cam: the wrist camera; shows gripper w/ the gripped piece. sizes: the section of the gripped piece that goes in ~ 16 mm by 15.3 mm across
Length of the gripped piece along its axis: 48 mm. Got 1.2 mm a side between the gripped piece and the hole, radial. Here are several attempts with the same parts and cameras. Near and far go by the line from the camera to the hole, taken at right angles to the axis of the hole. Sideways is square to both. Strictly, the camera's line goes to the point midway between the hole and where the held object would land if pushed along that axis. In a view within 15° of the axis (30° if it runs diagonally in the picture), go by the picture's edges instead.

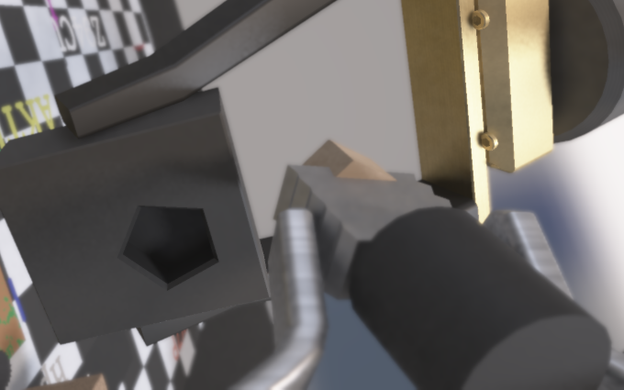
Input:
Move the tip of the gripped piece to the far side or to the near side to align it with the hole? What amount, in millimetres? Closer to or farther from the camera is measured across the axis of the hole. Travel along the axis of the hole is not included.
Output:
far side, 13 mm
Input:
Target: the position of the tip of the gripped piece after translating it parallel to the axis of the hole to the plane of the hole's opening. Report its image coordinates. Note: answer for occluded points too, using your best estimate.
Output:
(321, 163)

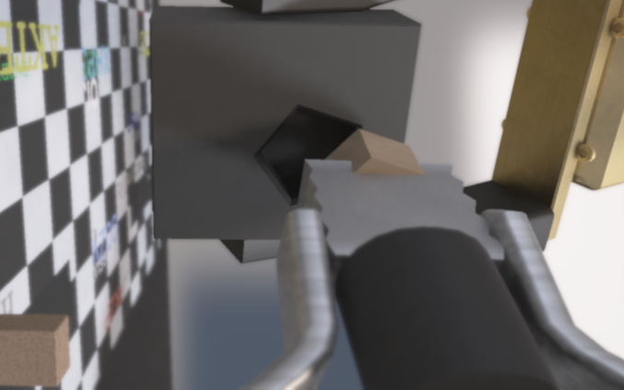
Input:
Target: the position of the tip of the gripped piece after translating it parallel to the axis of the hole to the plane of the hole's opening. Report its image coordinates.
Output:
(359, 156)

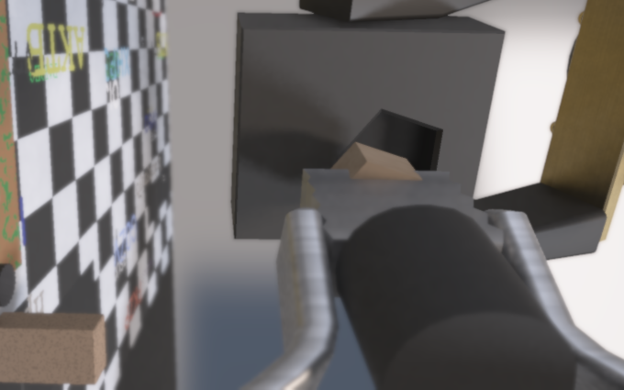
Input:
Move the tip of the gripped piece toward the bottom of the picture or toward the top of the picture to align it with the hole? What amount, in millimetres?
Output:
up, 2 mm
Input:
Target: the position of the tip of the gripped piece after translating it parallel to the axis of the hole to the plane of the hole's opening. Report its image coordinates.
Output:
(356, 168)

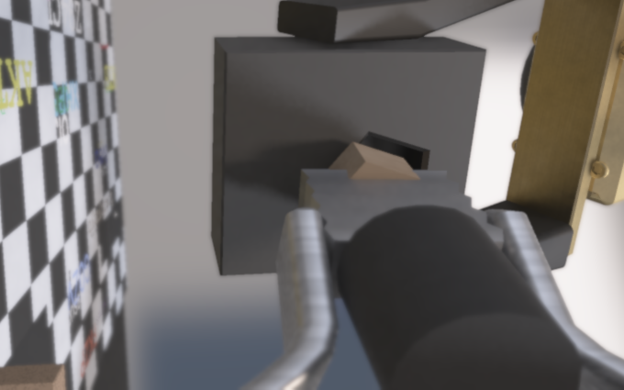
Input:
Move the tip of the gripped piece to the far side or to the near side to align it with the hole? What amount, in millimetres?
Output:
far side, 4 mm
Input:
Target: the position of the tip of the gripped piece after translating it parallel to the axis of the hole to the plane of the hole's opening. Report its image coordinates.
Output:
(359, 178)
